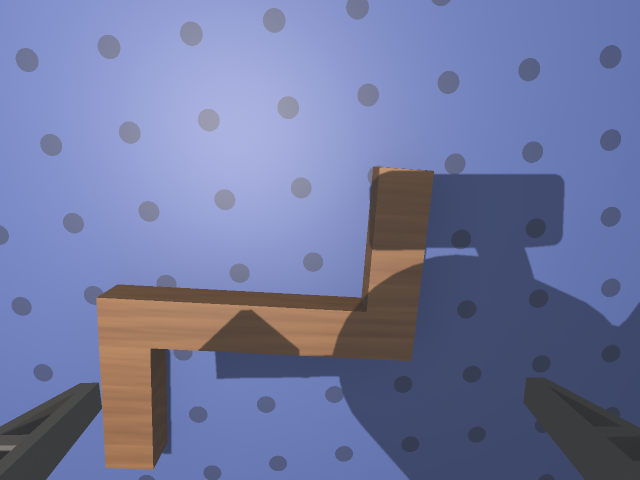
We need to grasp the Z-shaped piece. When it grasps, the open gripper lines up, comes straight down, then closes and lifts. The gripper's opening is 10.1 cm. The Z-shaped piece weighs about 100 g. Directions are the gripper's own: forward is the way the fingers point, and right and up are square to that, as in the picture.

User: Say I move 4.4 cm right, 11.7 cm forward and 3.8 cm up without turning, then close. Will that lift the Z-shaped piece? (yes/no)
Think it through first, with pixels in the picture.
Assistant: Open fingertips: (301, 192) and (496, 191)
Their height above the table: 0.6 cm
Way in: clear.
The fingers overlap it by 1.5 cm from their tips.
Width at the pads: 2.5 cm
Once gripped, the pads press on it head-on.
Weight: about 100 g
Center of mass: (260, 321), 10.0 cm horizontally from the middle of where it's gripped
The pads can hold that.
Answer: yes
